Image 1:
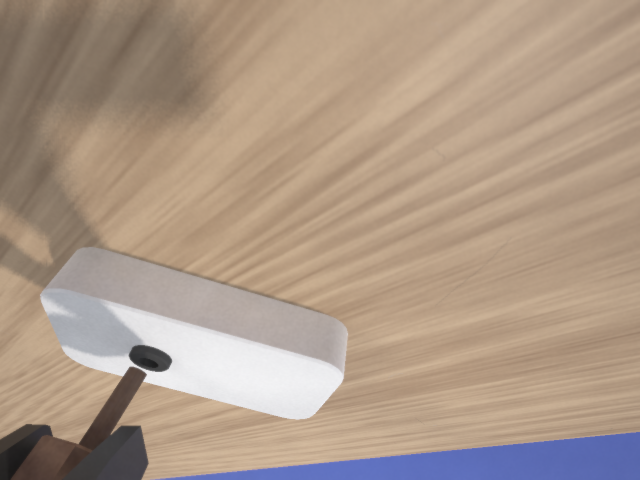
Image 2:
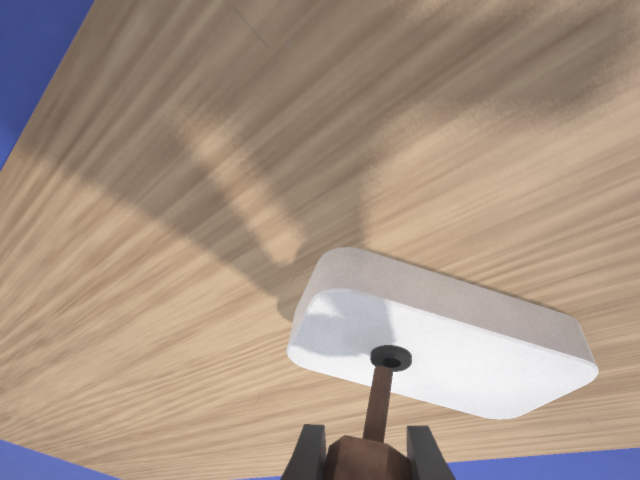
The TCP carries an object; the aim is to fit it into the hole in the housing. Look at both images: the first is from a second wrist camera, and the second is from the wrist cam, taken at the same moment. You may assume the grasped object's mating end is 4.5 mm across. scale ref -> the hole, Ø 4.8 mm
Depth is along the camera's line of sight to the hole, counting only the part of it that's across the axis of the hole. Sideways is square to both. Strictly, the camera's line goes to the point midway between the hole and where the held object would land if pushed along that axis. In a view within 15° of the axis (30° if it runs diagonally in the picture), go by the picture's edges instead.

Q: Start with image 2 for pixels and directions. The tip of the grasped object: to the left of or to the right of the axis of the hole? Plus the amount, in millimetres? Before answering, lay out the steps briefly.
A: Leading end at (383, 371), hole at (390, 363)
Gap along the axis ≈ 2.2 mm
Pushed straight in, it lands at (383, 362)
Its miss has a component of 7.1 px left
Scale that way ≈ 4.24 px/mm
Offset = 7.1 / 4.24 = 1.7 mm
Answer: 1.7 mm left
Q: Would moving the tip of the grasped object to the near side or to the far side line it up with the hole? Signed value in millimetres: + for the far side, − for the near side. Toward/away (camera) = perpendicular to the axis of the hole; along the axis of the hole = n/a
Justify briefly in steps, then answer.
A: Image 2: leading end at (383, 371), hole at (390, 363)
Image 1: leading end at (138, 371), hole at (148, 363)
Let g be the gap along the axis, d the offset away from image 2's camera, and s the offset to the right in image 2
s ≈ -1.7 mm
In image 2 it looks 2.0 mm out along the axis: 0.88 g + 0.47 d = 2.0
In image 1 it looks -1.3 mm across the axis (right is positive): 0.59 d + 0.81 s = -1.3
Solving: g = 2.2 mm, d = 0.1 mm
Answer: -0.1
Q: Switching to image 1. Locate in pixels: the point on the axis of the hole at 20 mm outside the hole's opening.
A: (102, 455)
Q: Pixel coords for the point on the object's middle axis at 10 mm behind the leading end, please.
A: (110, 413)
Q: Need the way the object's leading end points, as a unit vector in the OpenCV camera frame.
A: [0.26, -0.69, 0.68]
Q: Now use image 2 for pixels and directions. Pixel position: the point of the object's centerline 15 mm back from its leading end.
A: (373, 437)
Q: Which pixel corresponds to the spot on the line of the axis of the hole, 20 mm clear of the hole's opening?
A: (390, 455)
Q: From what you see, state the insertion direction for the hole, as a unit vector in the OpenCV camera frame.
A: [0.14, -0.70, 0.70]
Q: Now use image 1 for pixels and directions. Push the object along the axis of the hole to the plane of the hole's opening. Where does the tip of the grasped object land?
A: (142, 362)
